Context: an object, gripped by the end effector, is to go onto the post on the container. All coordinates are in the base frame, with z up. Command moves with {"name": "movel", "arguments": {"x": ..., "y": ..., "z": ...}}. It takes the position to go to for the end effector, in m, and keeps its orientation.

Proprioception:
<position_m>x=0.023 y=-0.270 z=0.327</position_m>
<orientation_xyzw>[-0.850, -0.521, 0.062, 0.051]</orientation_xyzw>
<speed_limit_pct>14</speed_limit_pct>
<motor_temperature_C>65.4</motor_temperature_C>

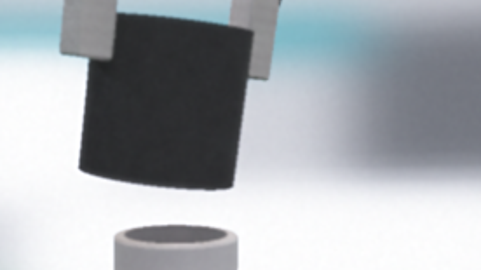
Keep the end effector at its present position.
{"name": "movel", "arguments": {"x": 0.023, "y": -0.270, "z": 0.327}}
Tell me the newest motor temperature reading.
65.4 C
